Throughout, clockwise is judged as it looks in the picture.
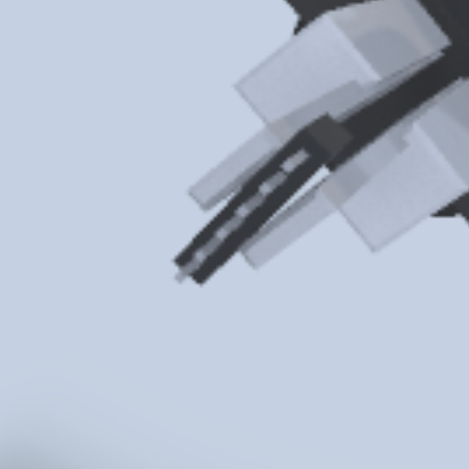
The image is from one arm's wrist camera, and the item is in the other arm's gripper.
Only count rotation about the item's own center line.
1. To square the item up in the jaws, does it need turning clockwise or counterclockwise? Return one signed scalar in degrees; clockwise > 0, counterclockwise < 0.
7

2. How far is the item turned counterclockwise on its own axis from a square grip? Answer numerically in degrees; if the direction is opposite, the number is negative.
7
